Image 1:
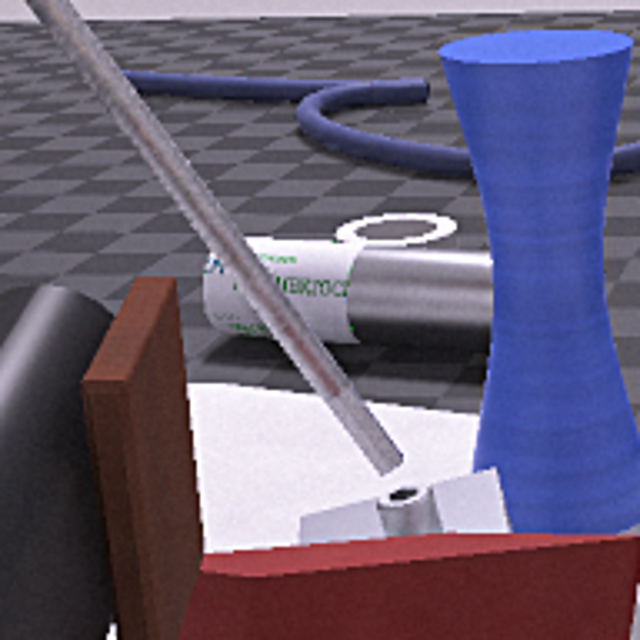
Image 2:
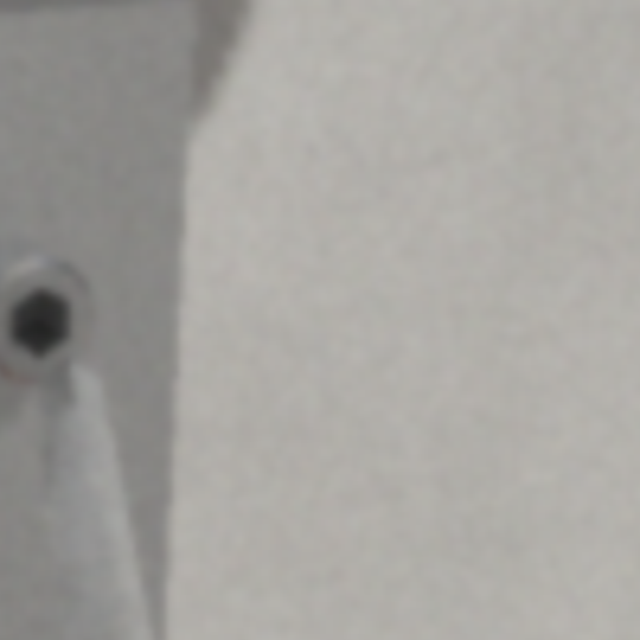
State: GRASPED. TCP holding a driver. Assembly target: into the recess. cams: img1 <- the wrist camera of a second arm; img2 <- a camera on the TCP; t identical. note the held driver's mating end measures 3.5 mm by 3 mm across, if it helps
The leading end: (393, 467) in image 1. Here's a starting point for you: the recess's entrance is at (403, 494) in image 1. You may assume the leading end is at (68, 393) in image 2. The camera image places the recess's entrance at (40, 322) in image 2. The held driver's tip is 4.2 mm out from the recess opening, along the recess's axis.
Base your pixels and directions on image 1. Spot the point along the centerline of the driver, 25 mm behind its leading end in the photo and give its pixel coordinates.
(250, 274)
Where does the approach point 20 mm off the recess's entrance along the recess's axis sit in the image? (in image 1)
(355, 321)
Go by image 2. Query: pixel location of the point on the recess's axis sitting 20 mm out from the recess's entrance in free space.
(202, 437)
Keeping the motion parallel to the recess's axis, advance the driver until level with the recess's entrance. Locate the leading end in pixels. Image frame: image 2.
(36, 370)
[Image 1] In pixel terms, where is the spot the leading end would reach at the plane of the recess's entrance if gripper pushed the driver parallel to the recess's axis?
(403, 503)
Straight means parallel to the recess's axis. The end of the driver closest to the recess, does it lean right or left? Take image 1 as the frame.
It leans right.
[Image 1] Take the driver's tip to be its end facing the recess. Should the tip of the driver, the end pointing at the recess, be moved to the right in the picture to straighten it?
No
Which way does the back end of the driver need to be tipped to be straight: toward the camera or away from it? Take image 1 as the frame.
The back end needs to be tipped toward the camera.
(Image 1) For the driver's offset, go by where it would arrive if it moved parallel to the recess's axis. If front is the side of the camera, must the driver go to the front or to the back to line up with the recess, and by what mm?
To the back, 2.4 mm.
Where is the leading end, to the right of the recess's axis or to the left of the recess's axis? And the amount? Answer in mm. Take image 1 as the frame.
0.3 mm left
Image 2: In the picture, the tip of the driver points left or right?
right
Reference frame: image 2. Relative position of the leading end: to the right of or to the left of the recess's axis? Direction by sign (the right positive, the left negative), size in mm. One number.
-0.2
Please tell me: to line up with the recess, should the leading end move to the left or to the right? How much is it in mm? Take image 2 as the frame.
0.2 mm right
